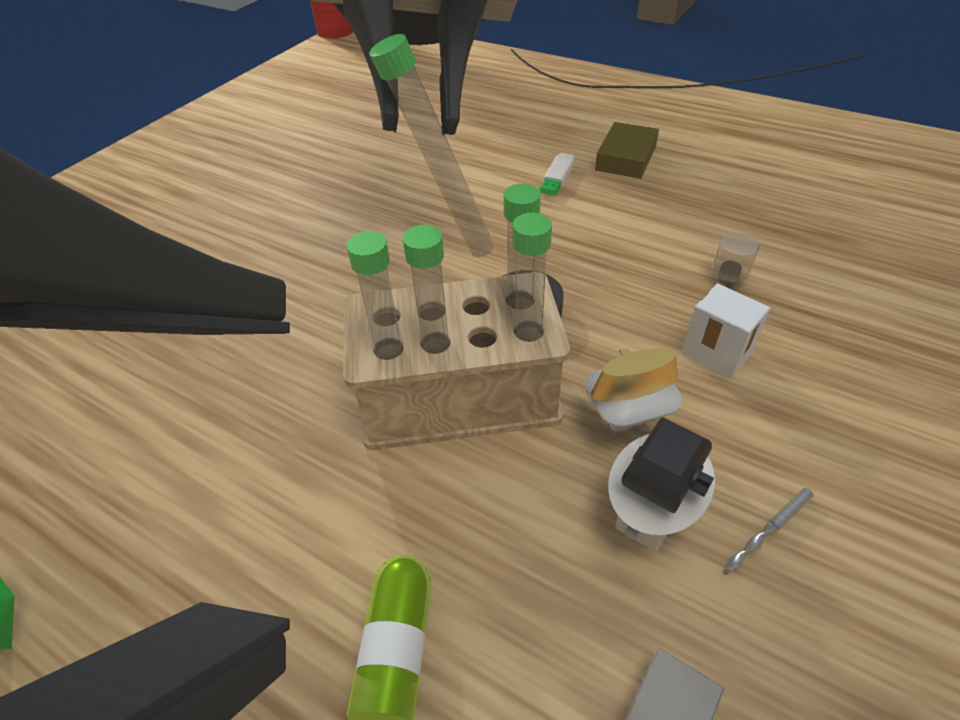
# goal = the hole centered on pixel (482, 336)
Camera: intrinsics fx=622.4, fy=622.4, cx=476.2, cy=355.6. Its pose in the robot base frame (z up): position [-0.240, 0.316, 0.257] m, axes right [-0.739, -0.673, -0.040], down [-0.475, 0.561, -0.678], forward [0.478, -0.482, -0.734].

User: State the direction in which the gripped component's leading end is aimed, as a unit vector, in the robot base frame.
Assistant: [-0.22, -0.23, -0.95]
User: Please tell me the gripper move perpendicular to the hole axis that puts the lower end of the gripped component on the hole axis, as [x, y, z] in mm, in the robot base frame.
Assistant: [-34.3, 38.8, 0.0]
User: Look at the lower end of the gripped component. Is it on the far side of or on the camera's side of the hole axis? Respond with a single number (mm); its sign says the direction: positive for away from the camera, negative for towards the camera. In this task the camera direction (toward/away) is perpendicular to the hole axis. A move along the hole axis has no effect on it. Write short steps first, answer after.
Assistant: Leading end at (482, 249), hole at (482, 336)
Gap along the axis ≈ 9.3 mm
Pushed straight in, it lands at (483, 264)
Its miss has a component of 72.1 px away from the camera
Scale that way ≈ 1.39 px/mm
Offset = 72.1 / 1.39 = 51.9 mm
Final answer: 51.9
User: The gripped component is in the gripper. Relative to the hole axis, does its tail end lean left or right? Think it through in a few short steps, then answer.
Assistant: Leading end at (482, 249)
50 mm back along its center line: (443, 166)
If it were straight, that would be at (479, 158)
The difference has a component of 35.7 px left
At about 2.26 px/mm, that's 35.7 / 2.26 = 15.8 mm
Its tail end leans asin(15.8 / 50) = 18° that way, so its leading end points right
Final answer: left
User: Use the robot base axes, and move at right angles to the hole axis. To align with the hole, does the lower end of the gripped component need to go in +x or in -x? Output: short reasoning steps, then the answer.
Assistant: Move right ≈ -1.9 mm, along [-0.72, -0.69, 0.00]
Move away from the camera ≈ -51.7 mm, along [0.69, -0.72, 0.00]
x: -1.9 × -0.72 + -51.7 × 0.69 = -34.3 mm
Final answer: -x
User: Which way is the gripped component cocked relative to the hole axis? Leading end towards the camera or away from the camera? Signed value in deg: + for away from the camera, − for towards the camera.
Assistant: 1
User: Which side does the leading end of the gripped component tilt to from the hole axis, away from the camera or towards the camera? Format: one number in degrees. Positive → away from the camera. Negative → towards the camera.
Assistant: 1
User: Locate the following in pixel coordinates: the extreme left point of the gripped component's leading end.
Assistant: (472, 252)
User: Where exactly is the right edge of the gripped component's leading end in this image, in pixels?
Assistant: (493, 246)
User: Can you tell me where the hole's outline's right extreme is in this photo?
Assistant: (496, 335)
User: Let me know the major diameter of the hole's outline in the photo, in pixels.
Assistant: 29
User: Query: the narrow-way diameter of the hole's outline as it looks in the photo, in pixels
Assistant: 20
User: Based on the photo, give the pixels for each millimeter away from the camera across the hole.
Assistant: 1.6
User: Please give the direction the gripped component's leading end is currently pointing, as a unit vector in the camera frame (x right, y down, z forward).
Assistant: [0.35, 0.62, 0.70]
